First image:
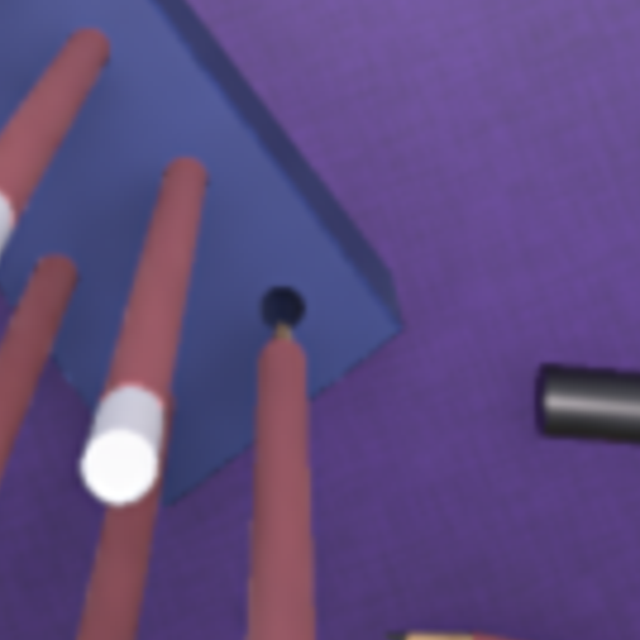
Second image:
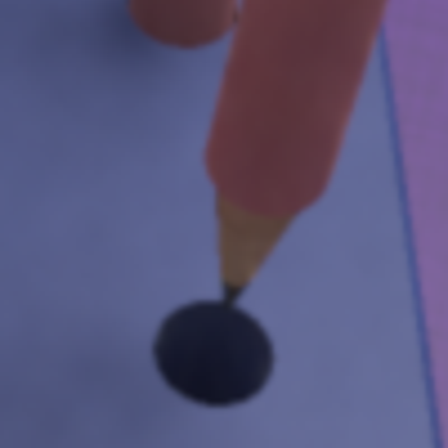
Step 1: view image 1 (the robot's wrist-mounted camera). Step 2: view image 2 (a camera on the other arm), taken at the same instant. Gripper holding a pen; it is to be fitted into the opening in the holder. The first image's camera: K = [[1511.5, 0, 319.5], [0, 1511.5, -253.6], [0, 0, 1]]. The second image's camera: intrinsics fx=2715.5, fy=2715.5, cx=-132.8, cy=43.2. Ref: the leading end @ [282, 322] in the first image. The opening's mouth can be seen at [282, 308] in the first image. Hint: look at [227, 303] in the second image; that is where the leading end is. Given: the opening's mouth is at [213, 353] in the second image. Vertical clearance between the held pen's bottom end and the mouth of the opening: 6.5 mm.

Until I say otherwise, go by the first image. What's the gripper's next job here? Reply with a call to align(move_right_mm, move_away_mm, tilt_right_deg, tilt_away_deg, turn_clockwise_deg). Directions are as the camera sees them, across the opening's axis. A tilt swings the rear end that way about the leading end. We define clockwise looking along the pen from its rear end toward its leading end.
align(0.0, 0.0, 0, 0, 0)
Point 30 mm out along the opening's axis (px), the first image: [281, 381]
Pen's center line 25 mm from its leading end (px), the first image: [282, 385]
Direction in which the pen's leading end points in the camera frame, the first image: [-0.02, 0.00, 1.00]
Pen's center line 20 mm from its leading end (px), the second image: [276, 130]
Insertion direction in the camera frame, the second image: [-0.03, 0.57, 0.82]
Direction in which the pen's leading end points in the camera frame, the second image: [-0.03, 0.57, 0.82]
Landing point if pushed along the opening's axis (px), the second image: [213, 353]
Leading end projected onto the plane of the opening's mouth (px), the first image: [282, 308]
